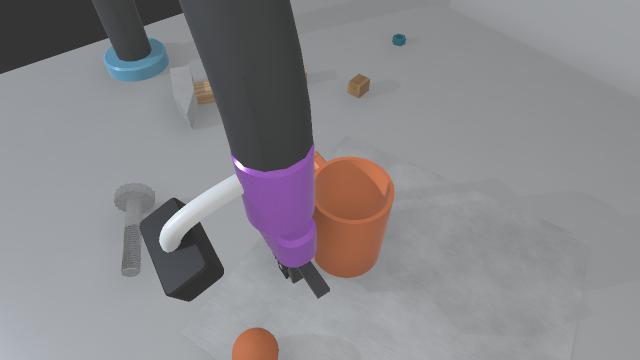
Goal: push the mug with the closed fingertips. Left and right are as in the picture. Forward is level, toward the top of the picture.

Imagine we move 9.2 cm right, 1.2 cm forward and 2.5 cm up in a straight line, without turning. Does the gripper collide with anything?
Yes.
